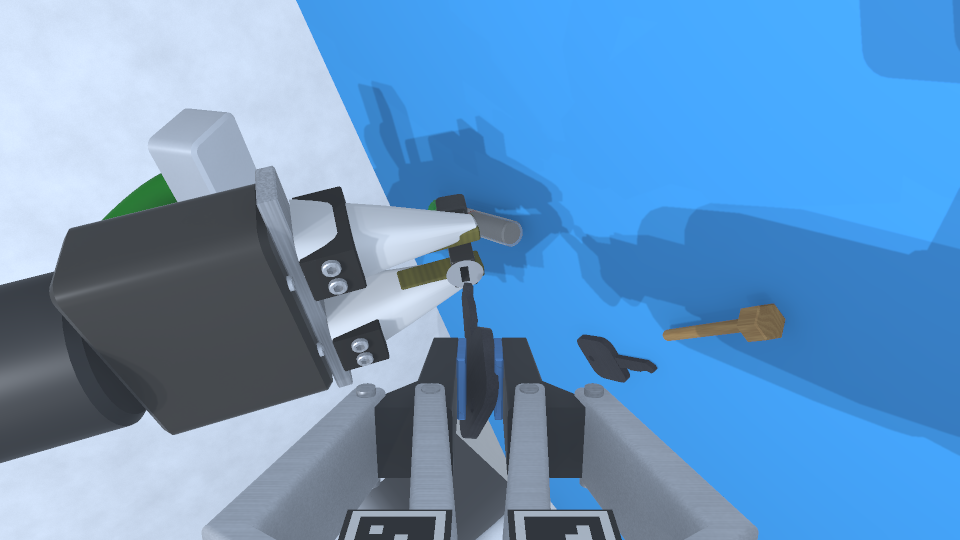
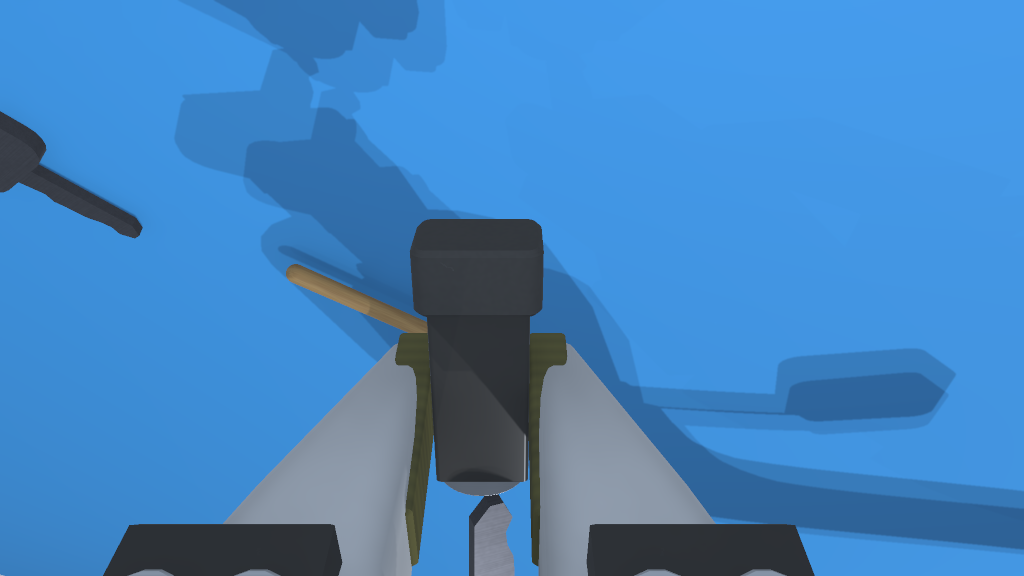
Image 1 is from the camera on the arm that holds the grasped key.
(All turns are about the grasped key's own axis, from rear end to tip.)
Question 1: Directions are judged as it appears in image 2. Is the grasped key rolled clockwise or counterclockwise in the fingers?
counterclockwise

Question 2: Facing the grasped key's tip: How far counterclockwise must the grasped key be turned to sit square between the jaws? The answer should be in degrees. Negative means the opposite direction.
-17

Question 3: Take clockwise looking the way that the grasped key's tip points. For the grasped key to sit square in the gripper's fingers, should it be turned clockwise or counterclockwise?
counterclockwise
